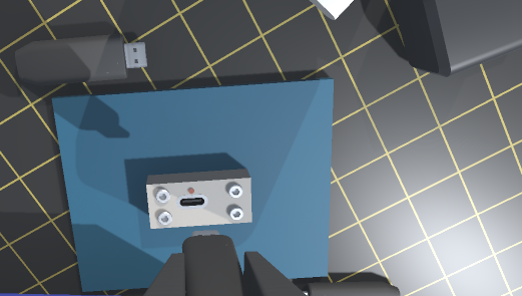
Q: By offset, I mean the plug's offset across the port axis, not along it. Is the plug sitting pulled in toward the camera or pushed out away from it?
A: Pushed out away from the camera, 0.6 mm.
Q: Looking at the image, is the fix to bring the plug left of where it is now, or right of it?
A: The fix is to bring it left.
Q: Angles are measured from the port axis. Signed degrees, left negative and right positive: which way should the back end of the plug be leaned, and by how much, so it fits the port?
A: -2°
